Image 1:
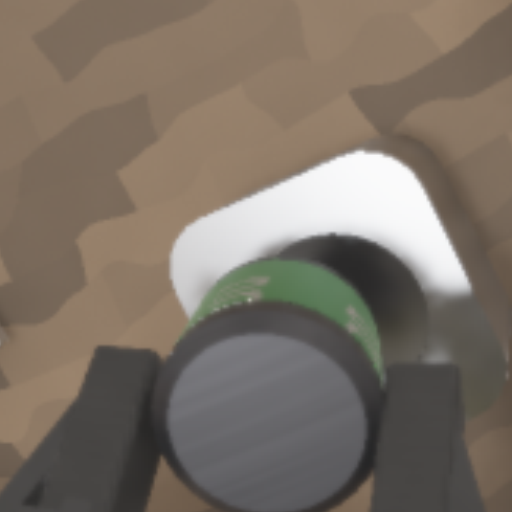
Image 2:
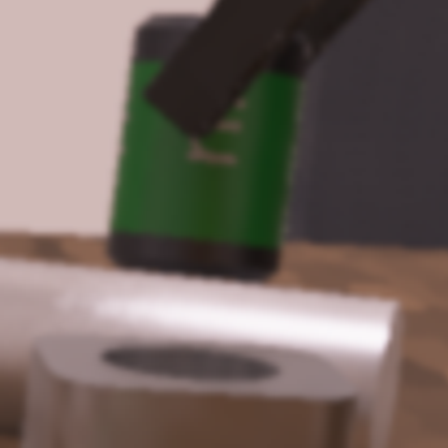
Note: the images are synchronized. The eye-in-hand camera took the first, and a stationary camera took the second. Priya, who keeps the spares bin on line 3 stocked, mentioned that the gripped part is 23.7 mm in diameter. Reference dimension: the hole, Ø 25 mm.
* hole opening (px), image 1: (339, 319)
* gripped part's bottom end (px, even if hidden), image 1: (286, 340)
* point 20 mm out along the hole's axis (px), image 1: (310, 358)
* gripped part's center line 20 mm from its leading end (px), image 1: (276, 384)
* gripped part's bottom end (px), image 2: (189, 277)
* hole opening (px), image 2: (189, 363)
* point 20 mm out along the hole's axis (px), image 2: (204, 221)
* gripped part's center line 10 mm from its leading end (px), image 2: (199, 205)
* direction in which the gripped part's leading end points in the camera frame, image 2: [-0.11, 0.99, 0.10]
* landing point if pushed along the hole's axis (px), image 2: (180, 368)
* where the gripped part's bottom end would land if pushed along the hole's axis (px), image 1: (306, 317)

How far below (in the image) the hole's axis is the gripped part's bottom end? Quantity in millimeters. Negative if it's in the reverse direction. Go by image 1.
0.0

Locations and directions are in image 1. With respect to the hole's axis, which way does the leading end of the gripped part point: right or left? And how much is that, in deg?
9.3 deg left

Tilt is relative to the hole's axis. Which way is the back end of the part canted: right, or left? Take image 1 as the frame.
It's canted right.
